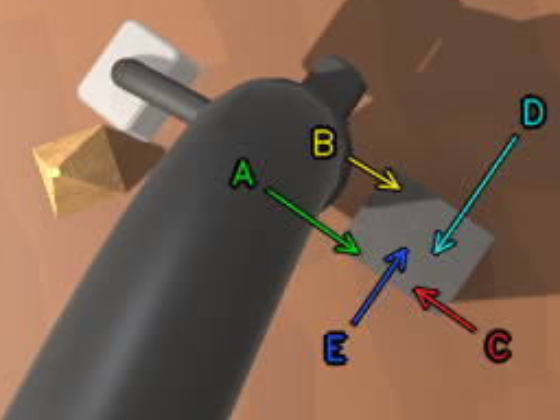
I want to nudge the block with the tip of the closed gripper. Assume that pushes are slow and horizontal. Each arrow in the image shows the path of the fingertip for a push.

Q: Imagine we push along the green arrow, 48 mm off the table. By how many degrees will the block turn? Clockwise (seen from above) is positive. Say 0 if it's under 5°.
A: -11
